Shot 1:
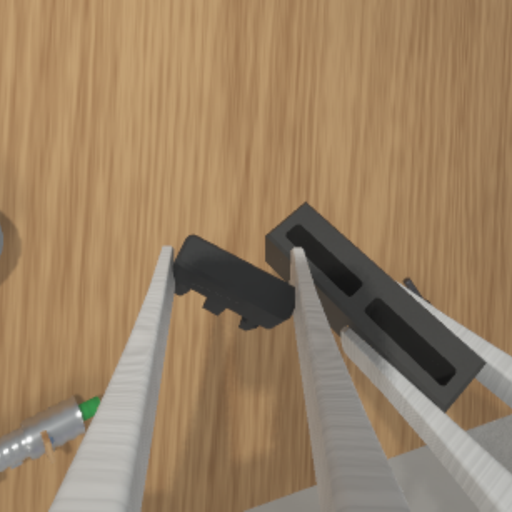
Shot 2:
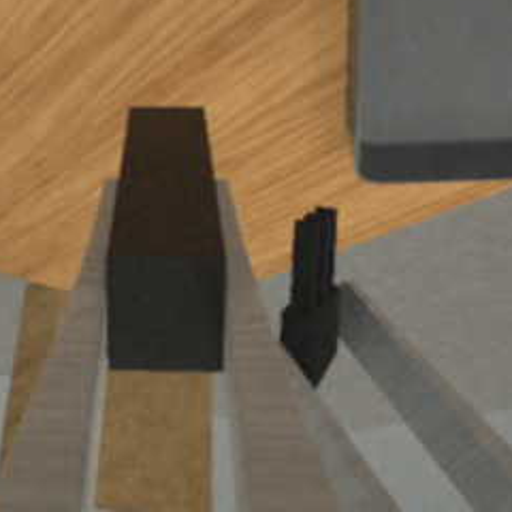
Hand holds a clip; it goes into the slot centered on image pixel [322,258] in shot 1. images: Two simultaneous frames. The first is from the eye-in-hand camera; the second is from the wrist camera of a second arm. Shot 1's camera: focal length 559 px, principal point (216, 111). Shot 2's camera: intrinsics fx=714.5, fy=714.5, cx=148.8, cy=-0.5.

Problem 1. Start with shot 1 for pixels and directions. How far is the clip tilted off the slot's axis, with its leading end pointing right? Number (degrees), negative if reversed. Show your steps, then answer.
Leading end at (213, 303)
30 mm back along its center line: (232, 282)
If it were straight, that would be at (205, 263)
The difference has a component of 27.6 px right
At about 3.78 px/mm, that's 27.6 / 3.78 = 7.3 mm
Its tail end leans asin(7.3 / 30) = 14° that way, so its leading end points left
=> -14

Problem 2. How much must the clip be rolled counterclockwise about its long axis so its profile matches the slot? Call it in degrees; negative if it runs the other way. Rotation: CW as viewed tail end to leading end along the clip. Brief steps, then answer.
Across its leading end, its midline runs from (177, 284) to (250, 322)
Matched to the slot, that would run from (188, 270) to (239, 337)
So it's rolled about 25° counterclockwise
=> -25

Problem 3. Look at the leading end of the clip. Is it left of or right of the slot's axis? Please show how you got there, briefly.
Leading end at (213, 303), slot at (322, 258)
Gap along the axis ≈ 3.8 mm
Pushed straight in, it lands at (214, 307)
Its miss has a component of 107.7 px left
Scale that way ≈ 3.14 px/mm
Offset = 107.7 / 3.14 = 34.3 mm
=> left

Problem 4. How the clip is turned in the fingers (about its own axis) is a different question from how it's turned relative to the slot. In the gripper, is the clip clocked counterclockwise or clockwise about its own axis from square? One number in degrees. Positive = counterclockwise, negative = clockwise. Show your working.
Across its leading end, its midline runs from (177, 284) to (250, 322)
Square in the fingers, that would run from (173, 301) to (253, 305)
So it's rolled about 24° clockwise
=> -24

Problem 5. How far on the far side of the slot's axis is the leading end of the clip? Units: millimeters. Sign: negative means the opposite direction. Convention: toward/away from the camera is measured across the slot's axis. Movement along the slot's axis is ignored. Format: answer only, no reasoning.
-17.6

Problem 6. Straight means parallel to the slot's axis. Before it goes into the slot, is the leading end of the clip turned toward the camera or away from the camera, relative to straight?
away

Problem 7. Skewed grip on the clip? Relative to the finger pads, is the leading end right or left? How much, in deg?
11 degrees left
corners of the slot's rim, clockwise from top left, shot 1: (283, 235), (298, 222), (364, 283), (349, 298)
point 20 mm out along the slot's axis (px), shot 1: (328, 230)
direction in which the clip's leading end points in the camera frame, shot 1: [-0.17, 0.48, 0.86]
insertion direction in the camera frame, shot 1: [0.07, 0.62, 0.78]
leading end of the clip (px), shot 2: (317, 214)
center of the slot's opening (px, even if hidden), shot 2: (174, 221)
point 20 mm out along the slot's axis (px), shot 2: (173, 295)
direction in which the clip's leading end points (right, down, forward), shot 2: [0.07, -0.99, 0.08]
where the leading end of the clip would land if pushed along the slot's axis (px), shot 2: (317, 200)
